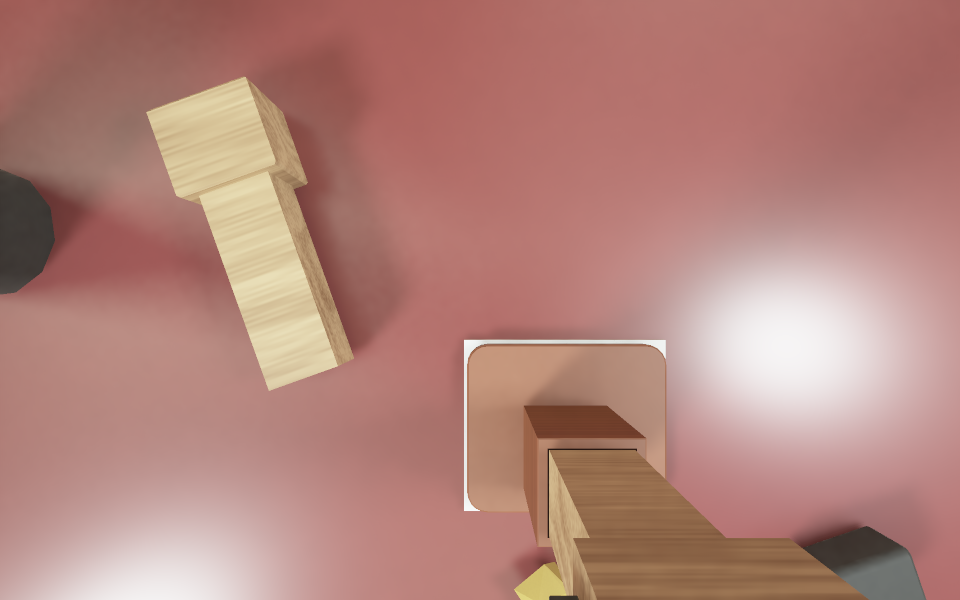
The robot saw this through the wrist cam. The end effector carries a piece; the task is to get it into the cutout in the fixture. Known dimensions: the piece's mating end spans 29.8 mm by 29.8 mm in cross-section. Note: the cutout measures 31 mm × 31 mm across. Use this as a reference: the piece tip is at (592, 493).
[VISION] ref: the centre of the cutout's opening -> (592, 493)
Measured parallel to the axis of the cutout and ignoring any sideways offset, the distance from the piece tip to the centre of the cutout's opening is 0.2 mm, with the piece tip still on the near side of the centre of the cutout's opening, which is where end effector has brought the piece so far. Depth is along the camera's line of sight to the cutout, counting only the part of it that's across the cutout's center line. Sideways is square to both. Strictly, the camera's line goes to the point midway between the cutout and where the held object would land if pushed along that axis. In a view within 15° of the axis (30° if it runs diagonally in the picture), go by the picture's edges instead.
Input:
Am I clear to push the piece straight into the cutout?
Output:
Yes. It's lined up and straight, so guide it straight in.
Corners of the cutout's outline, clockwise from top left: (547, 448), (636, 448), (636, 537), (547, 537)
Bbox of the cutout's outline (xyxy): [547, 448, 636, 537]
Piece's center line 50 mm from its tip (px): (631, 560)
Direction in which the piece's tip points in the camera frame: [0.00, 0.00, 1.00]
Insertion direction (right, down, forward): [0.00, 0.00, 1.00]
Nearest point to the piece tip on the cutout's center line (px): (592, 493)
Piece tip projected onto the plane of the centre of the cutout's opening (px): (592, 493)
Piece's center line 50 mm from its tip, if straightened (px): (631, 560)
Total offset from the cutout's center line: 0 mm
